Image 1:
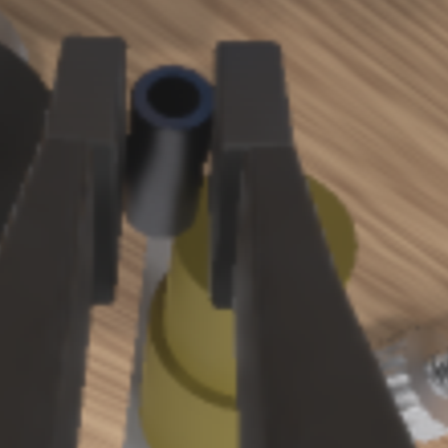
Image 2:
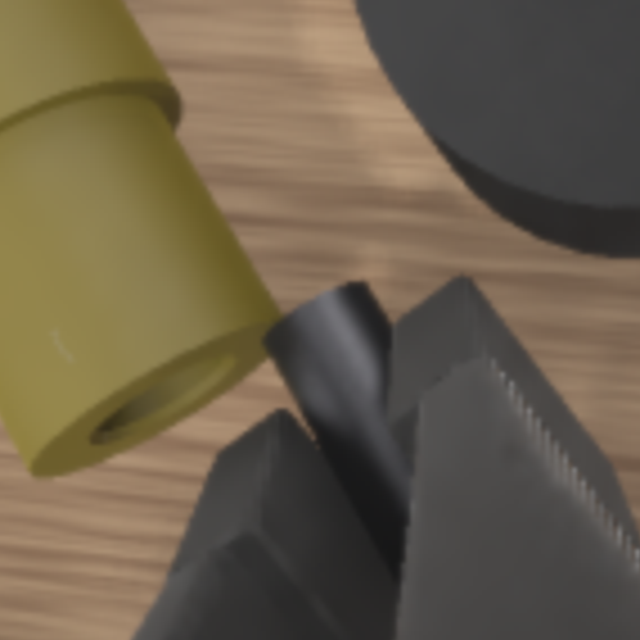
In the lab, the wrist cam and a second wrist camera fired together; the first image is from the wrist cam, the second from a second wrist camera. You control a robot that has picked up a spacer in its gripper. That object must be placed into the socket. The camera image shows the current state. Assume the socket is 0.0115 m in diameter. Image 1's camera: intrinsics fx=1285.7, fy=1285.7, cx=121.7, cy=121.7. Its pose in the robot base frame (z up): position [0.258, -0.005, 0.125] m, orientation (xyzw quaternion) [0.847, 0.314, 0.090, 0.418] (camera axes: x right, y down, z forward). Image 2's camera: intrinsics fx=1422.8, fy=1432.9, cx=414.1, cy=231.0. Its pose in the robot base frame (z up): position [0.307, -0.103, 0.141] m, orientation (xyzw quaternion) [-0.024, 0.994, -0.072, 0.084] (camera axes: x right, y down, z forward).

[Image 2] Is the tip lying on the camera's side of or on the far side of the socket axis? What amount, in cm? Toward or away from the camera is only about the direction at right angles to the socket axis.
camera's side, 0.04 cm
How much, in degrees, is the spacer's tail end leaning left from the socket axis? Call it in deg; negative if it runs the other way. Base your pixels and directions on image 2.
1
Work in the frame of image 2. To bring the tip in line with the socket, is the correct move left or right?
left
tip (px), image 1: x=160, y=205
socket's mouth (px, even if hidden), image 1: x=265, y=235
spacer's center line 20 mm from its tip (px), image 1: x=172, y=108
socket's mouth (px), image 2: x=163, y=400
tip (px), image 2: x=315, y=314
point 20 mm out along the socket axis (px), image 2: x=292, y=628
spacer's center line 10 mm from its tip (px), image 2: x=378, y=423
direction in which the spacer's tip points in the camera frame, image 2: [-0.51, -0.83, 0.25]
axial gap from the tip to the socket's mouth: 0.04 cm
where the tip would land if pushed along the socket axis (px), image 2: x=313, y=310
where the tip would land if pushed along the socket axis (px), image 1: x=159, y=207
